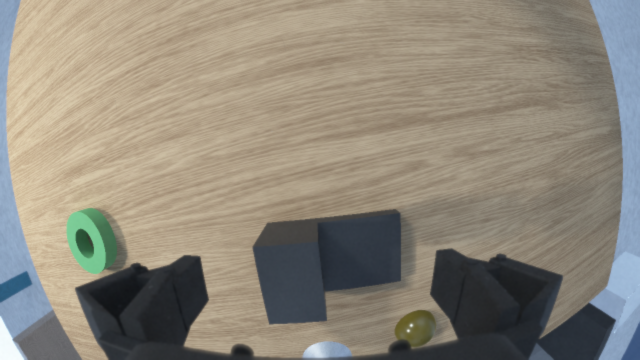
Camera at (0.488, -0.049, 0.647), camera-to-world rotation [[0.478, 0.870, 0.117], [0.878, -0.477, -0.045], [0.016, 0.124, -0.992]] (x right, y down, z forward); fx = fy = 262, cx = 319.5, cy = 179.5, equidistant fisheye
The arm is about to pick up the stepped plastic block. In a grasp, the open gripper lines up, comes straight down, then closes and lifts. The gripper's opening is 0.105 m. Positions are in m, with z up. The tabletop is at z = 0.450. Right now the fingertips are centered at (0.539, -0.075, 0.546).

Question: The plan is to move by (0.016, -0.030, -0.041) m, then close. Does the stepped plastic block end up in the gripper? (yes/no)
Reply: no
